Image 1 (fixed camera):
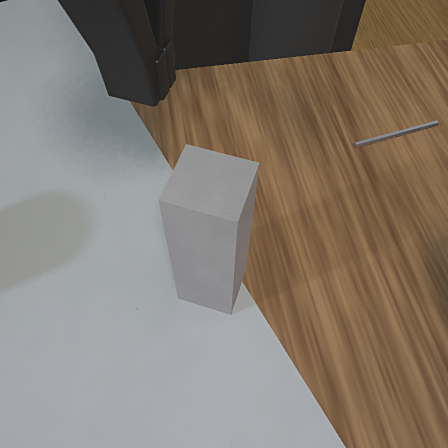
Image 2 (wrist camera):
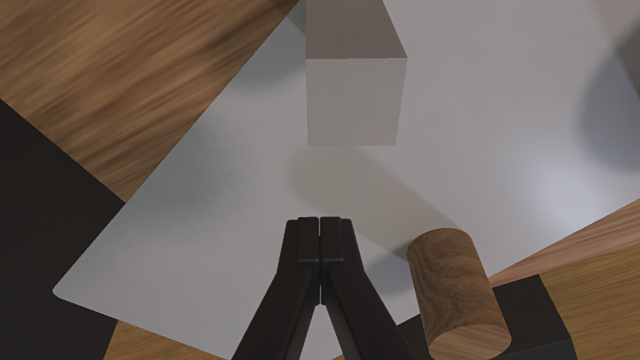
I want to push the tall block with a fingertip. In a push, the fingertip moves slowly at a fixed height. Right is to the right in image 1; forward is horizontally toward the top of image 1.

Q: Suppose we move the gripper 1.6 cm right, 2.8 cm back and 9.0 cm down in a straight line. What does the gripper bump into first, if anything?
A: The tall block
